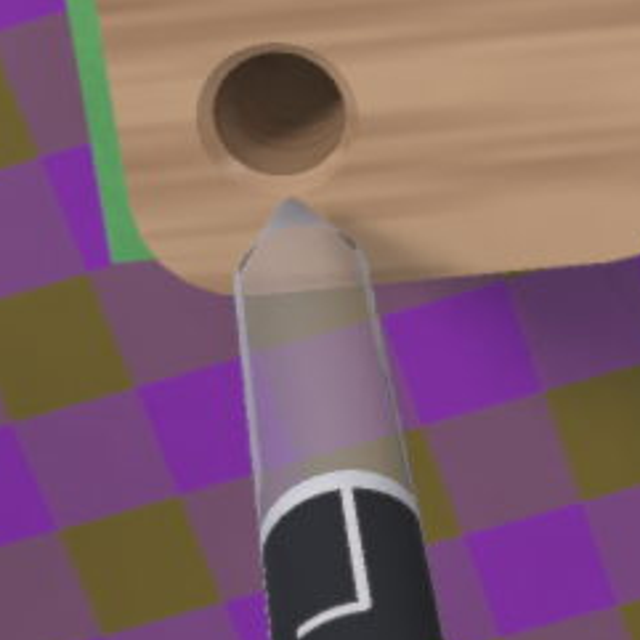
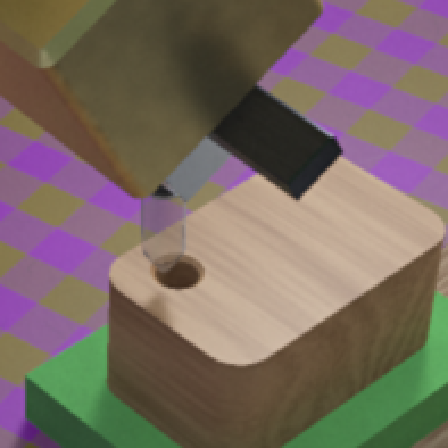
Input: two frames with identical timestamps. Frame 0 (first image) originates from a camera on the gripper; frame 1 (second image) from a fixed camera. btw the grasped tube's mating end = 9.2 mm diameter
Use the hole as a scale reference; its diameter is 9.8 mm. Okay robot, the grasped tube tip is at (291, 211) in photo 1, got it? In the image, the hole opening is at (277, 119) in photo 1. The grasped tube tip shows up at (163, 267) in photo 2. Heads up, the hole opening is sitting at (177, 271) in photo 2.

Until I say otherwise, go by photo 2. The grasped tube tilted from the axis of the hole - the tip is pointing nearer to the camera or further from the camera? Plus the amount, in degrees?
further, 15.9°

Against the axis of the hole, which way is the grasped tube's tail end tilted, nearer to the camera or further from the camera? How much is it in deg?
nearer, 15.9°

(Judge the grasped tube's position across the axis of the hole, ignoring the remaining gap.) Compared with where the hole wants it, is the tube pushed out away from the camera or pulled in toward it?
Pulled in

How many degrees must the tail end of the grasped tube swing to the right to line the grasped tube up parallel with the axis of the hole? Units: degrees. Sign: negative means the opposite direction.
+1.5

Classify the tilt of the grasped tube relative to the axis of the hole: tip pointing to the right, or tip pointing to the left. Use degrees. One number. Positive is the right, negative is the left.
+1.5

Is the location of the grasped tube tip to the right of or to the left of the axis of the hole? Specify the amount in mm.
left, 3 mm

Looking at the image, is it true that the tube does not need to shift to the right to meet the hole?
No
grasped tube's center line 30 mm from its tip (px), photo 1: (336, 506)
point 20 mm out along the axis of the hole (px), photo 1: (241, 234)
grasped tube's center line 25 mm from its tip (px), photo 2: (163, 201)
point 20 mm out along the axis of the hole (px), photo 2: (181, 200)
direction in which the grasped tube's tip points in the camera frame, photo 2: [0.11, 0.60, 0.79]
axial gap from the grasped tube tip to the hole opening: 5 mm
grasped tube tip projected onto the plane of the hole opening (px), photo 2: (162, 283)
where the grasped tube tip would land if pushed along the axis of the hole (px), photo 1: (298, 185)

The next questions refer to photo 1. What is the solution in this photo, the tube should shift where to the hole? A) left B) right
A
